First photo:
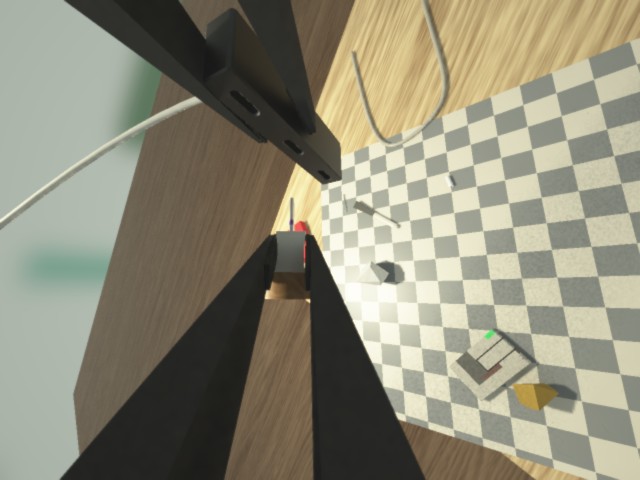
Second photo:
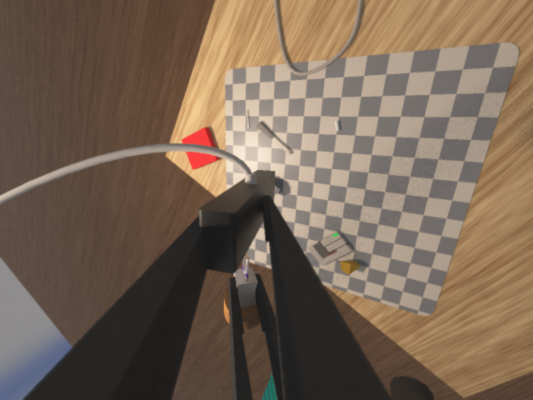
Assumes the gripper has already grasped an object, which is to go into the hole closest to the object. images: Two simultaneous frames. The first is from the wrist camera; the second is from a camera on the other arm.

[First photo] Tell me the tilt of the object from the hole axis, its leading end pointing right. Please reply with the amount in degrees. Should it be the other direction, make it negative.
+0.9
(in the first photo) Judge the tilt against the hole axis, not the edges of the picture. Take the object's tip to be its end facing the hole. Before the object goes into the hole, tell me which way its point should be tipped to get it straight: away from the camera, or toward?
Away
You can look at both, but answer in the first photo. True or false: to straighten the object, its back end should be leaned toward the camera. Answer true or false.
true
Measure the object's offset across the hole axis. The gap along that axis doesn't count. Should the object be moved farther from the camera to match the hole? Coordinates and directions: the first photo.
No
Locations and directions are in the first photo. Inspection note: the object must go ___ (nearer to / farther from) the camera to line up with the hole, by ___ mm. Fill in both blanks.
Nearer to, 8 mm
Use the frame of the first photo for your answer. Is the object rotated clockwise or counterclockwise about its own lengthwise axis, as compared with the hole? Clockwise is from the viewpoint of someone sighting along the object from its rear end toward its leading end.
Clockwise
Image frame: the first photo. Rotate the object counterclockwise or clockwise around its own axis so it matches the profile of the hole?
Counterclockwise
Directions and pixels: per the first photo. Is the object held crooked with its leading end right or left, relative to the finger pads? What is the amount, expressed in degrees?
0.0°
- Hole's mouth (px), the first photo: x=293, y=148
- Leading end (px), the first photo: x=292, y=201
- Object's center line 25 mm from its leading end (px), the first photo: x=291, y=244
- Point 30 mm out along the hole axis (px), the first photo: x=293, y=197
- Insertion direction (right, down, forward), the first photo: [-0.01, -0.97, 0.23]
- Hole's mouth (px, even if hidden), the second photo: x=250, y=223
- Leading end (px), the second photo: x=246, y=254
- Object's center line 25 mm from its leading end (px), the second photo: x=244, y=281
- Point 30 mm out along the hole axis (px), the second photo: x=249, y=261
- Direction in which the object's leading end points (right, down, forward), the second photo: [0.05, -0.95, -0.32]
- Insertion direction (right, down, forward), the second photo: [0.02, -0.96, -0.27]
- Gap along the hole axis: 29 mm
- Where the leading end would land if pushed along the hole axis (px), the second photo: x=246, y=219
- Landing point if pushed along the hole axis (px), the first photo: x=292, y=155
